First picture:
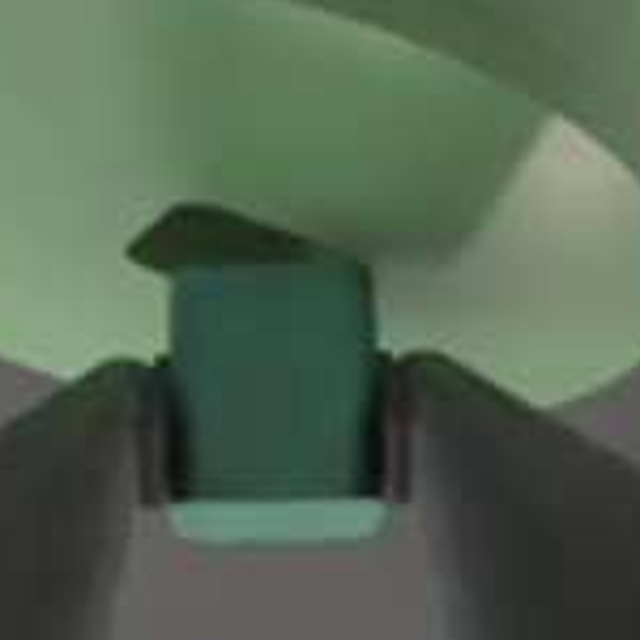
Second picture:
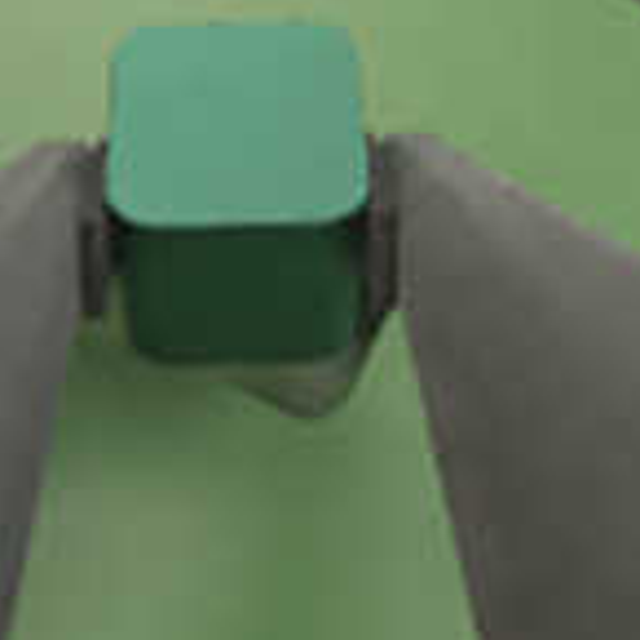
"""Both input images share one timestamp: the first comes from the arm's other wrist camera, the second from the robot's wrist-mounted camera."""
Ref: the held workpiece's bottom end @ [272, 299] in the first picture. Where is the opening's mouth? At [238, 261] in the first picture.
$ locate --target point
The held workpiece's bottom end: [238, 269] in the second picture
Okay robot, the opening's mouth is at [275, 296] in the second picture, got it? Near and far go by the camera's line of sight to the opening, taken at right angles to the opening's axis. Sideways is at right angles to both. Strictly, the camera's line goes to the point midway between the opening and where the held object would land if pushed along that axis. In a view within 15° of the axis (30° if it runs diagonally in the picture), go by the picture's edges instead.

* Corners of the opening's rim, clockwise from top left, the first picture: [112, 256], [187, 192], [375, 263], [281, 318]
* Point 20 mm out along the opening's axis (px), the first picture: [202, 428]
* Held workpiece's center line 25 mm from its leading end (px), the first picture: [275, 519]
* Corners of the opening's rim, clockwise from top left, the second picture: [226, 167], [415, 262], [328, 435], [123, 328]
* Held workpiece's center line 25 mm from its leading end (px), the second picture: [235, 120]
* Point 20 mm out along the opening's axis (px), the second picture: [321, 195]
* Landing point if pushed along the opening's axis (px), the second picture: [231, 285]
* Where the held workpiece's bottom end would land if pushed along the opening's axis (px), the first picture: [277, 270]
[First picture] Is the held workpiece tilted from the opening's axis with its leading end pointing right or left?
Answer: Left
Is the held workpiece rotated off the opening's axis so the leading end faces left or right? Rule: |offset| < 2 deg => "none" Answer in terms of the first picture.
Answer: Left
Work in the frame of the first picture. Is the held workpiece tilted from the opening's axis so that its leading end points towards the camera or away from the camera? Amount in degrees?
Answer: Towards, 1 deg
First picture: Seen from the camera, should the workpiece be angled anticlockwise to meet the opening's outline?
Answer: No
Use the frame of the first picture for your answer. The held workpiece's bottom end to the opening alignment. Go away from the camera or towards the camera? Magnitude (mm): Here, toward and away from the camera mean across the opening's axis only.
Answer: Towards, 0.5 mm
